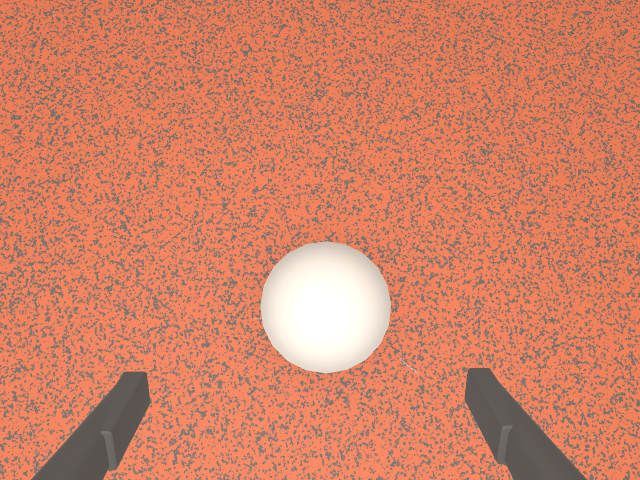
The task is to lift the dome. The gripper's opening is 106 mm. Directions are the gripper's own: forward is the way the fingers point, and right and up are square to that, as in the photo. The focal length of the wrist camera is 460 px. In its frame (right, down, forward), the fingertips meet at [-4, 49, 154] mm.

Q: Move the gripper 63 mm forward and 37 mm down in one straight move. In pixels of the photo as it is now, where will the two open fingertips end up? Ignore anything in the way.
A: [199, 373] and [416, 371]

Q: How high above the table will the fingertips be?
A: -4 mm

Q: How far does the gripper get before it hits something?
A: About 67 mm
